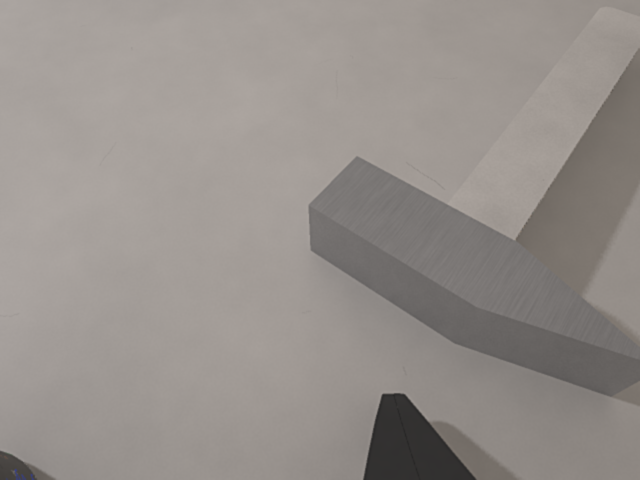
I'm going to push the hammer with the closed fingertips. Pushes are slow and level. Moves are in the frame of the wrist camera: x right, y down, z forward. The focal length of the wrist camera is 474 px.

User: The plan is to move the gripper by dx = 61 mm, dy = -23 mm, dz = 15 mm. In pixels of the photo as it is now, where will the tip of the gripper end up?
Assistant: (550, 325)

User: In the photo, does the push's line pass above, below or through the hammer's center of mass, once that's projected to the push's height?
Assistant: Below it

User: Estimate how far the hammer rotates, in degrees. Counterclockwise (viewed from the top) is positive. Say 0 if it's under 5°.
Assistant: 14

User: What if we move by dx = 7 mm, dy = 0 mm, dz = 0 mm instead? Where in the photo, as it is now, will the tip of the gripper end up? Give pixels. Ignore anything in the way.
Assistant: (413, 400)

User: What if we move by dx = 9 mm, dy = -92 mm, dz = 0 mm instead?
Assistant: (418, 127)

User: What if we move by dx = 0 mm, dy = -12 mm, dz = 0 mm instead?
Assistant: (392, 363)

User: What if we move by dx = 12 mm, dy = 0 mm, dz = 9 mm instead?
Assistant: (421, 392)

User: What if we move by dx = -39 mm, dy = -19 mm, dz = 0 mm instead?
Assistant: (276, 343)
